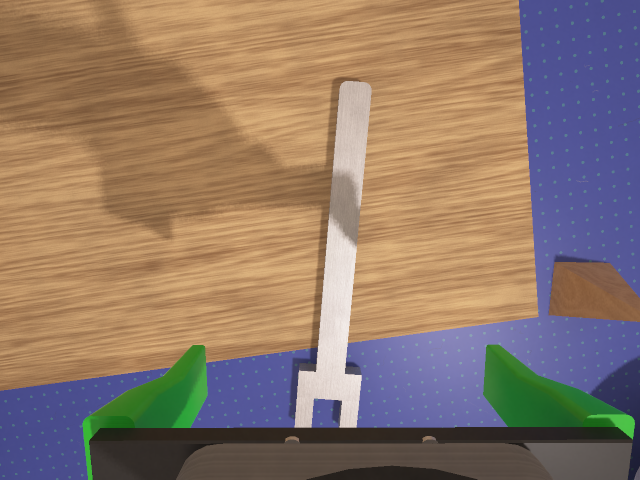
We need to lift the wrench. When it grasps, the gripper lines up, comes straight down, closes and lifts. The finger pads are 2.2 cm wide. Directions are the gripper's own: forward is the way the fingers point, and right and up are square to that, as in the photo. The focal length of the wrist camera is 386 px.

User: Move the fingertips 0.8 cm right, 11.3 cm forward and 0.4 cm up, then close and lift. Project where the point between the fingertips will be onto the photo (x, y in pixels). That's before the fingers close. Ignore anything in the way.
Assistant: (346, 285)

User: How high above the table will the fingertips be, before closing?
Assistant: 0.6 cm

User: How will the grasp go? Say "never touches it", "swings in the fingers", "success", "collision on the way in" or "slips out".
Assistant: success

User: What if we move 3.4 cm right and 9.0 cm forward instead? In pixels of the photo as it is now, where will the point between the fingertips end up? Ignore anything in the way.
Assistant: (390, 301)

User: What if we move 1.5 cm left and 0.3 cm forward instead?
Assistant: (306, 367)

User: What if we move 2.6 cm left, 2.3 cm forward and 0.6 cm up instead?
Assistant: (284, 333)

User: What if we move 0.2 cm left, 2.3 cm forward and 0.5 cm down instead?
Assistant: (336, 356)
